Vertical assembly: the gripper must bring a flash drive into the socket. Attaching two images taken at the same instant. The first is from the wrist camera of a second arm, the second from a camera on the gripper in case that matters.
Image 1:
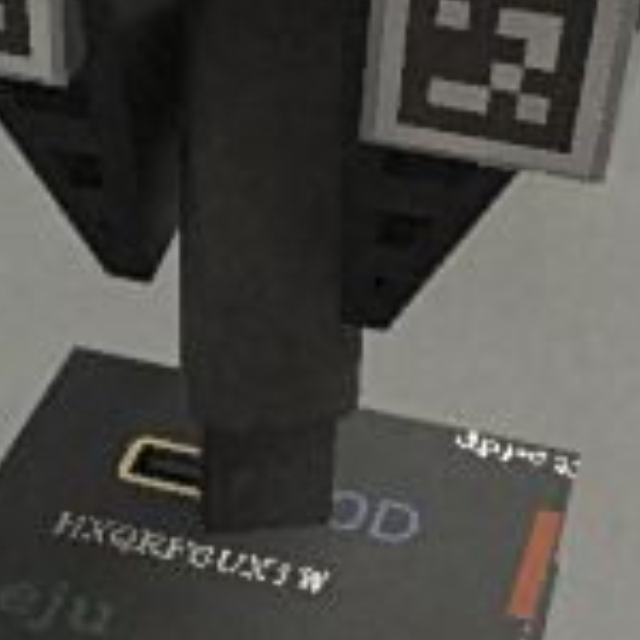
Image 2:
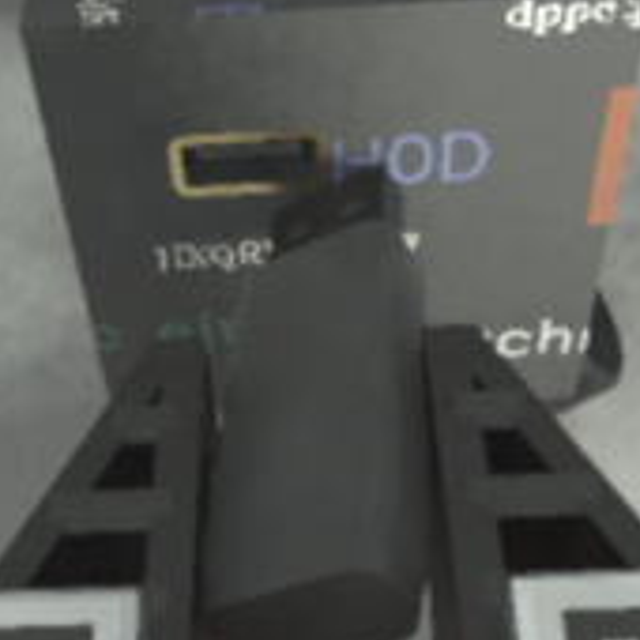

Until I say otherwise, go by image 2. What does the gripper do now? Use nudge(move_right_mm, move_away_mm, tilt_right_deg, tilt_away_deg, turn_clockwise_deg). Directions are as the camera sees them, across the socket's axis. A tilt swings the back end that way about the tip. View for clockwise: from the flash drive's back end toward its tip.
nudge(-8.2, -4.9, 5, 8, 27)
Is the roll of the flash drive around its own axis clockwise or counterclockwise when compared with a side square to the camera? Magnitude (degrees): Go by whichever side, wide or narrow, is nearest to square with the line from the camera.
counterclockwise, 31°
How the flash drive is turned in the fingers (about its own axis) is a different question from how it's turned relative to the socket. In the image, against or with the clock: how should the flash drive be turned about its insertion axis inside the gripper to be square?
with the clock
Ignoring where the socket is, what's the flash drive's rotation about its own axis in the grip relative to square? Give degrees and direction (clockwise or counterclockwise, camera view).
27° counterclockwise
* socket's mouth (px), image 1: (197, 472)
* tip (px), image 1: (263, 518)
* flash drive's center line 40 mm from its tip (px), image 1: (277, 96)
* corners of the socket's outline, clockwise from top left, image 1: (143, 442), (267, 470), (252, 502), (126, 473)
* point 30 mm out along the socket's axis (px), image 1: (212, 196)
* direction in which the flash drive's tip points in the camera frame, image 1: [0.02, 0.81, 0.58]
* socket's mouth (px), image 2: (249, 163)
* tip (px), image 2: (338, 202)
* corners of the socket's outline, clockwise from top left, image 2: (178, 144), (317, 136), (318, 180), (184, 188)
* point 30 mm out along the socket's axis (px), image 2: (248, 413)
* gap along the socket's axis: 0.5 mm
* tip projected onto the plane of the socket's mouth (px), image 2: (338, 199)
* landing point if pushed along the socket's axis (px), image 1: (263, 522)
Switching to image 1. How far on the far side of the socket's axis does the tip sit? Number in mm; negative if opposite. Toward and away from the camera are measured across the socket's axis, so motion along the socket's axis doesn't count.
-6.9
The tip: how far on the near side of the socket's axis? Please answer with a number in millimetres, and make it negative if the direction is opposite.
+6.9
